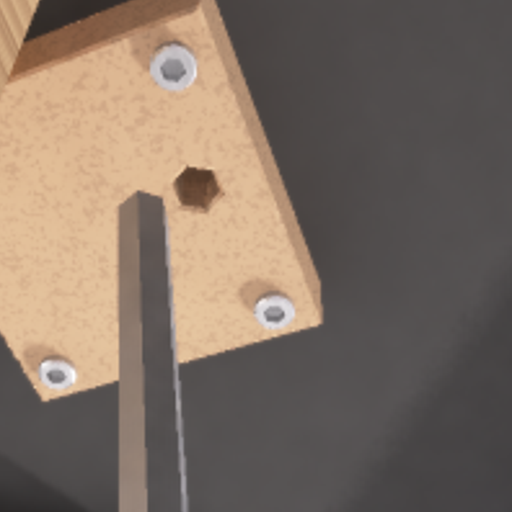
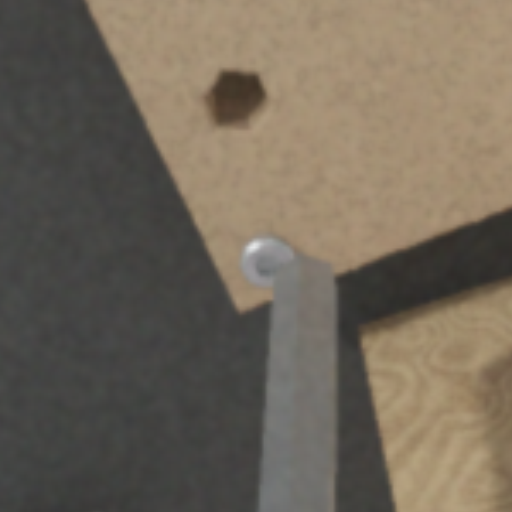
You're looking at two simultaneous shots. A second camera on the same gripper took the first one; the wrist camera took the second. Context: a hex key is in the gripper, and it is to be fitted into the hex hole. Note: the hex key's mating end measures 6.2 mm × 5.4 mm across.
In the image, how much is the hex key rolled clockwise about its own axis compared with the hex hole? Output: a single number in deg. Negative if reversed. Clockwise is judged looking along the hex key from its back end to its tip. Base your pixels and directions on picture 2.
+11
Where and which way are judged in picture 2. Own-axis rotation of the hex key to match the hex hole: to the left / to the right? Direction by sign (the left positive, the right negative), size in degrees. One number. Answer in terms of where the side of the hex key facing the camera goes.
+11
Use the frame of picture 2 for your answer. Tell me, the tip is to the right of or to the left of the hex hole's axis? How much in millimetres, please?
Right, 4.0 mm
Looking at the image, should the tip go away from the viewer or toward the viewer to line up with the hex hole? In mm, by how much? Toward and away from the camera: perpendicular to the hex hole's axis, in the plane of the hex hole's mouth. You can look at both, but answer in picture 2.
Toward, 8.8 mm
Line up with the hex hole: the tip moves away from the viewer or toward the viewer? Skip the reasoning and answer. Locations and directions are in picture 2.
Toward
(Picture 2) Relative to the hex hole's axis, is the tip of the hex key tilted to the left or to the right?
Right
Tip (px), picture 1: (143, 211)
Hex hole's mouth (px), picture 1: (195, 189)
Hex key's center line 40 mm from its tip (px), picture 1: (151, 441)
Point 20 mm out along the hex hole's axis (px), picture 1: (186, 274)
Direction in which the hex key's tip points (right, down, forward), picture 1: [-0.03, -0.70, 0.71]
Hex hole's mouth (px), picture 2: (238, 103)
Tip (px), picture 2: (305, 279)
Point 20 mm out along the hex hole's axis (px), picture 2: (250, 202)
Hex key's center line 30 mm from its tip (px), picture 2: (298, 484)
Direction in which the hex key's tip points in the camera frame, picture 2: [0.03, -0.71, 0.71]
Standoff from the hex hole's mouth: 19.7 mm
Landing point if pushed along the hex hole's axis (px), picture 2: (288, 178)
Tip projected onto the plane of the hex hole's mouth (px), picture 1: (156, 131)
